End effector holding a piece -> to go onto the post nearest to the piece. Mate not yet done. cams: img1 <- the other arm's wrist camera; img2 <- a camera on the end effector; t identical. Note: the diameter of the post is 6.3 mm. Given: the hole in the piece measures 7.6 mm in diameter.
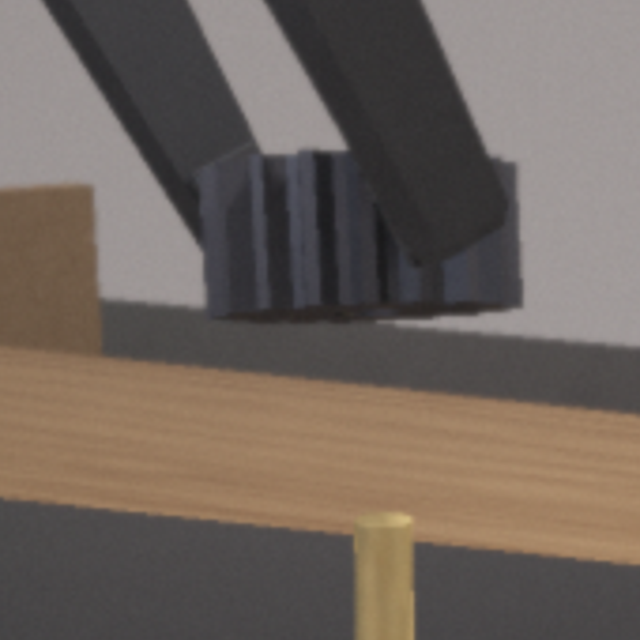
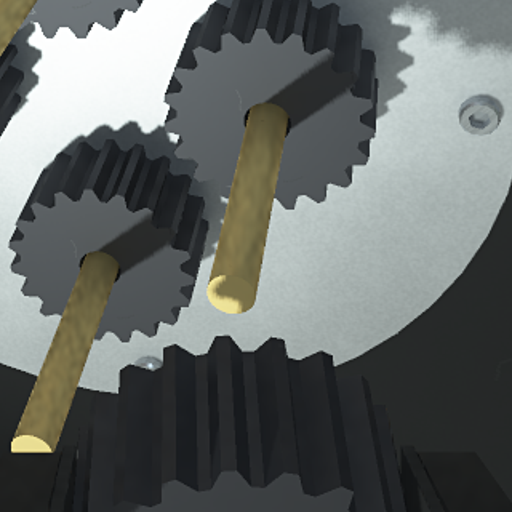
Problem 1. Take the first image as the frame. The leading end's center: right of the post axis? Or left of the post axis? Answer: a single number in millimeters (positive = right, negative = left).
-1.4
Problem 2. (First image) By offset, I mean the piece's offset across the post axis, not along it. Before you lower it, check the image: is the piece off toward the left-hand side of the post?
Yes
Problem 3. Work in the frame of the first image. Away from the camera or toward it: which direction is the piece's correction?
Toward the camera.
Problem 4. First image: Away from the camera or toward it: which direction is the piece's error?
Away from the camera.
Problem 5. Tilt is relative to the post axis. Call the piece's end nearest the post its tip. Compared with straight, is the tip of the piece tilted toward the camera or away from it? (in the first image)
The tip is tilted 12° toward the camera.
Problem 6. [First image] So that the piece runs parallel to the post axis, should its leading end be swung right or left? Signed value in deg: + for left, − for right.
2
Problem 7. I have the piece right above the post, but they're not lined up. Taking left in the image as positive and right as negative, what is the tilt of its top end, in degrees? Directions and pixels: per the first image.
2°
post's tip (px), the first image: (383, 520)
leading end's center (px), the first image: (367, 313)
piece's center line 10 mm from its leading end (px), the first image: (362, 221)
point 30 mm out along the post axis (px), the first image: (379, 246)
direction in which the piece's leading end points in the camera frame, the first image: [0.05, 1.00, 0.03]
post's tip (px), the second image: (231, 294)
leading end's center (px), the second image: (234, 445)
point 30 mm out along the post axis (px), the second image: (188, 496)
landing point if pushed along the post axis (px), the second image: (260, 301)
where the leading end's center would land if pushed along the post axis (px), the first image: (370, 512)
